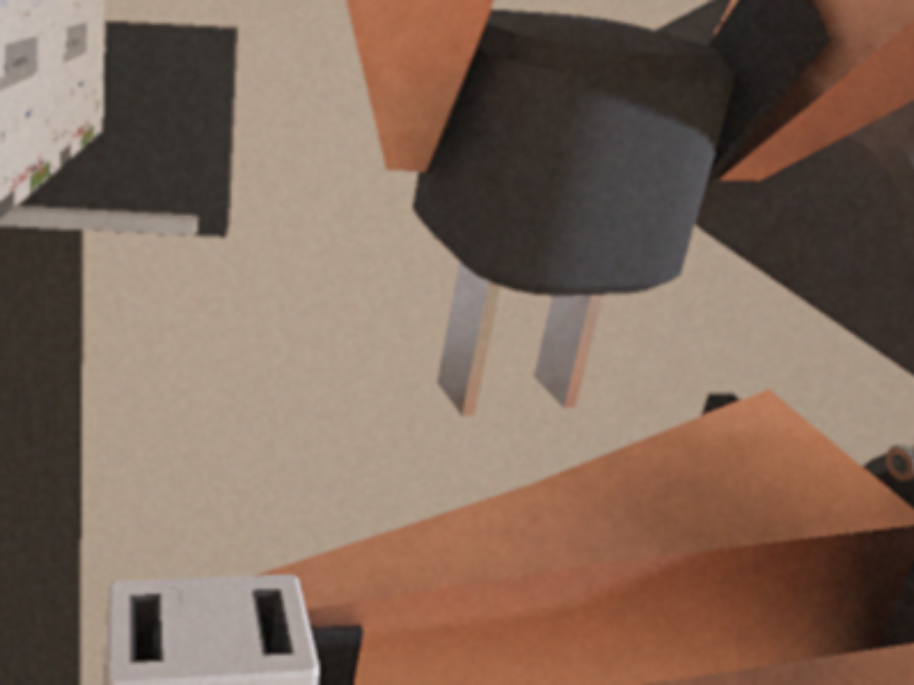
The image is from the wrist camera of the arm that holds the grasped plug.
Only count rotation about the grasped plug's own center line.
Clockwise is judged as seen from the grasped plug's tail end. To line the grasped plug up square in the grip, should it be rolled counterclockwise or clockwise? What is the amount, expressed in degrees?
clockwise, 16°
